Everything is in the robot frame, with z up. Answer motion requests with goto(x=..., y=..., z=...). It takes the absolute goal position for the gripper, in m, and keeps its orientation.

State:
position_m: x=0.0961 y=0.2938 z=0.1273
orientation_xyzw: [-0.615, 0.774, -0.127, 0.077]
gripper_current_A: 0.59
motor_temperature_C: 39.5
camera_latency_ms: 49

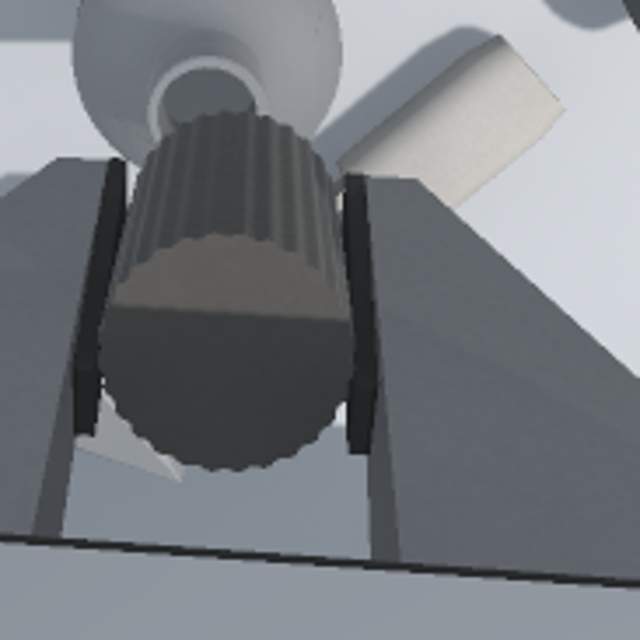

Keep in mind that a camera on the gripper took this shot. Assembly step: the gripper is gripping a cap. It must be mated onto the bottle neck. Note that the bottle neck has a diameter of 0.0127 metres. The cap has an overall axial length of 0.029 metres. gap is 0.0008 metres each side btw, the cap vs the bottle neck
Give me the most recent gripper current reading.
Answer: 0.59 A

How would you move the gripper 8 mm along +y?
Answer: goto(x=0.0961, y=0.3018, z=0.1273)
